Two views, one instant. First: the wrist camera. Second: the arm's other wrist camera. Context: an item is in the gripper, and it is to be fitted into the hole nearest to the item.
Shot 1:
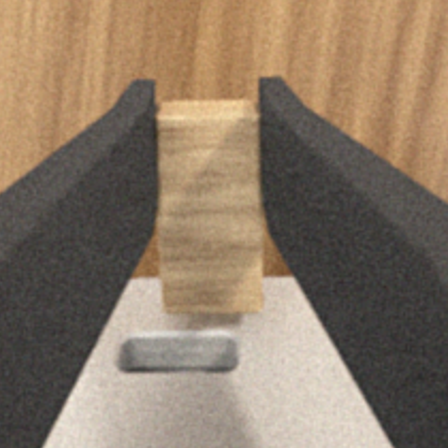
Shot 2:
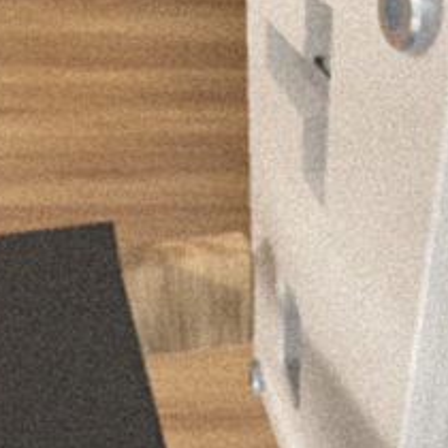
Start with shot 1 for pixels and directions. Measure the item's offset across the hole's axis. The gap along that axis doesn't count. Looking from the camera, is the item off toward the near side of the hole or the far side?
Far side
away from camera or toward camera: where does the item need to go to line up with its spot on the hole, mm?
toward camera, 6.4 mm
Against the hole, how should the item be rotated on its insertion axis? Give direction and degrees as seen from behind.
Clockwise 2°
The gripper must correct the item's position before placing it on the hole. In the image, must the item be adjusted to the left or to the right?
To the left
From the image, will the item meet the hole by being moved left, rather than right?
Yes
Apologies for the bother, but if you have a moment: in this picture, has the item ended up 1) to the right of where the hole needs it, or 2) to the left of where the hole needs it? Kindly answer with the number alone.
1
